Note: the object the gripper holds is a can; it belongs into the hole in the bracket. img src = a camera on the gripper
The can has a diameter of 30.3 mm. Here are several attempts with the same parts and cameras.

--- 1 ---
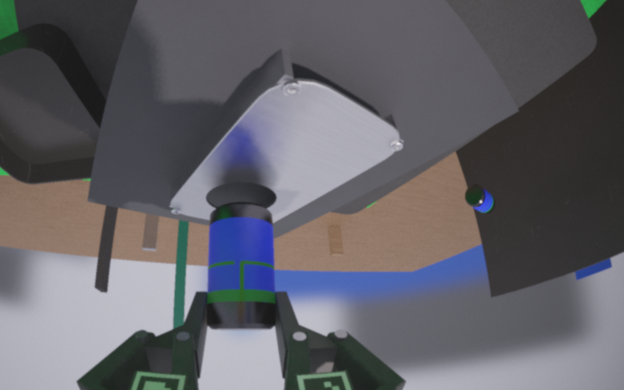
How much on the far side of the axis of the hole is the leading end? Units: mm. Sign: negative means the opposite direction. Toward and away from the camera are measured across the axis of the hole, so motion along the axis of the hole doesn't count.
1.2
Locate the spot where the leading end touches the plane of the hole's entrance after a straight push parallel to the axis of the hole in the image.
(241,200)

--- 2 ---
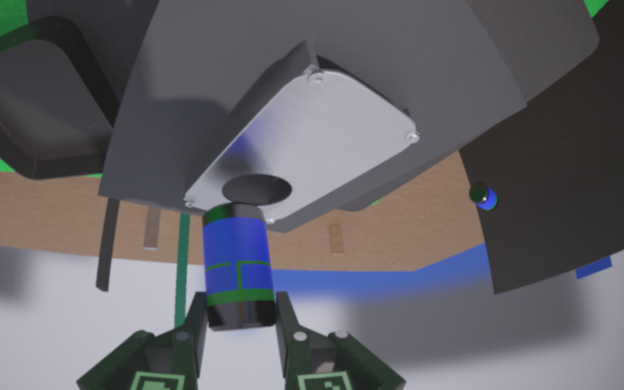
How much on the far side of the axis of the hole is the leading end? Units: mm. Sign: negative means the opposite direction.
2.5
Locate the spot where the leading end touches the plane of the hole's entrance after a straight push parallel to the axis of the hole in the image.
(233,194)
